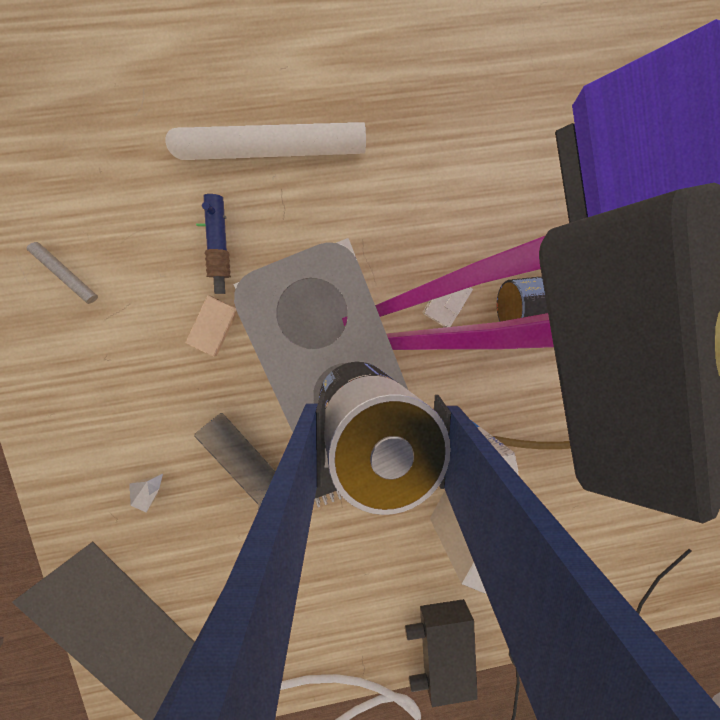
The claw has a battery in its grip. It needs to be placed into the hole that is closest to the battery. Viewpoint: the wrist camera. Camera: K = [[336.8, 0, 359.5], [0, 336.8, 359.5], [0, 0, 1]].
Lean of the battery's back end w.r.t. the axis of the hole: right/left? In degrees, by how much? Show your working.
Tip at (356, 398)
50 mm back along its center line: (382, 441)
If it were straight, that would be at (369, 440)
The difference has a component of 12.9 px right
At about 3.41 px/mm, that's 12.9 / 3.41 = 3.8 mm
Its back end leans asin(3.8 / 50) = 4° that way, so its tip points left
Answer: 4 deg right
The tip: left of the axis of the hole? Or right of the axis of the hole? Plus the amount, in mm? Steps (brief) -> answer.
Tip at (356, 398), hole at (347, 396)
Gap along the axis ≈ 28.9 mm
Pushed straight in, it lands at (352, 385)
Its miss has a component of 5.1 px right
Scale that way ≈ 1.91 px/mm
Offset = 5.1 / 1.91 = 2.7 mm
Answer: 2.7 mm right
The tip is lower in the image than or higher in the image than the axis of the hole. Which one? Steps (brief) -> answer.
Tip at (356, 398), hole at (347, 396)
Gap along the axis ≈ 28.9 mm
Pushed straight in, it lands at (352, 385)
Its miss has a component of 11.1 px up in the image
Scale that way ≈ 1.87 px/mm
Offset = 11.1 / 1.87 = 5.9 mm
Answer: Higher
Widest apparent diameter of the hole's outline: 68 px
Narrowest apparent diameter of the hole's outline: 66 px
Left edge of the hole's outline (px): (313, 397)
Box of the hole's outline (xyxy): [313, 362, 381, 429]
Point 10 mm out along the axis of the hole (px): (348, 401)
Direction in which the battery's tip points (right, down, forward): [-0.16, -0.13, 0.98]
